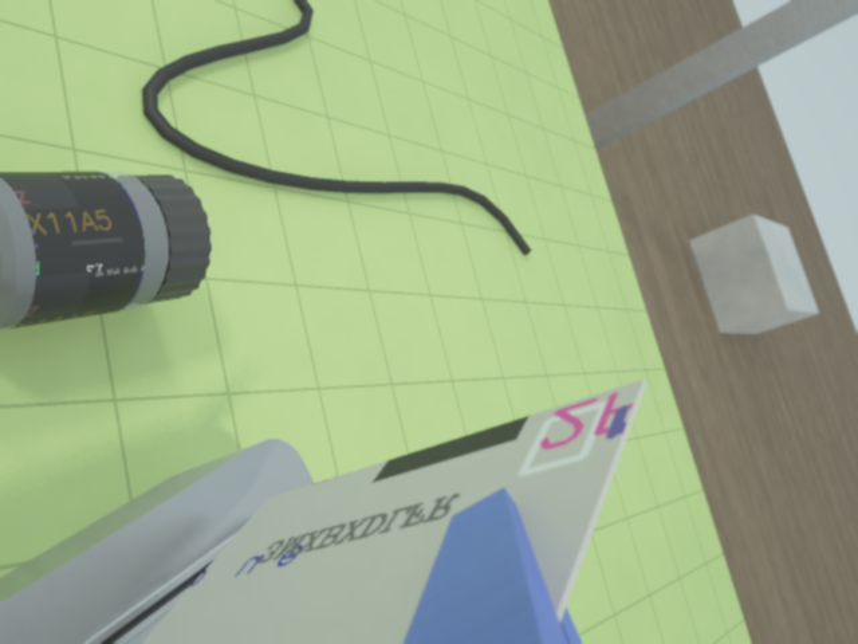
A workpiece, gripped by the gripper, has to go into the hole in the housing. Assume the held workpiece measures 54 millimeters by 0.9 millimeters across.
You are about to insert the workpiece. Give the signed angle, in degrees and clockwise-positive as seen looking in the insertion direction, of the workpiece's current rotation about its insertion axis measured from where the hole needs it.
-11.6°
